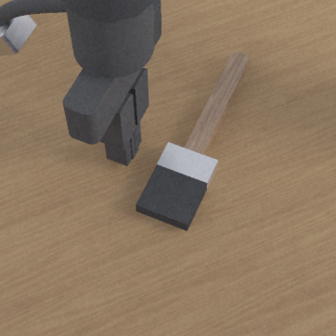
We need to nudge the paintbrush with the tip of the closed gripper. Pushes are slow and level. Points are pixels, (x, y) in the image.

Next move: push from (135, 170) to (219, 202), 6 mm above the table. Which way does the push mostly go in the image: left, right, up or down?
right

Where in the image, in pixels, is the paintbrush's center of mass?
(195, 150)

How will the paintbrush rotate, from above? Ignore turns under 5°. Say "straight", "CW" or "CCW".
CCW
